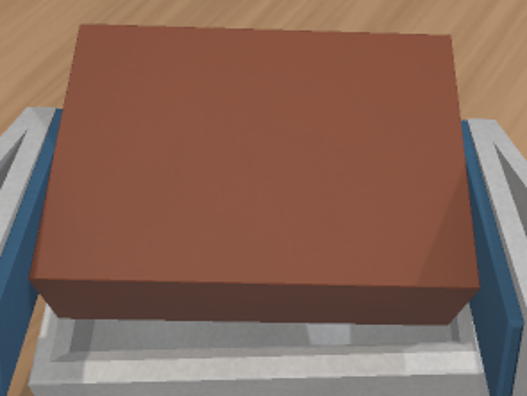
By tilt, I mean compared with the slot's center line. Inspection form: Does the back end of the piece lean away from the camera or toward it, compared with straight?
The back end leans 12° toward the camera.

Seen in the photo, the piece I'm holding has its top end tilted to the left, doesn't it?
No

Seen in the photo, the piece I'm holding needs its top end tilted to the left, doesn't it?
Yes
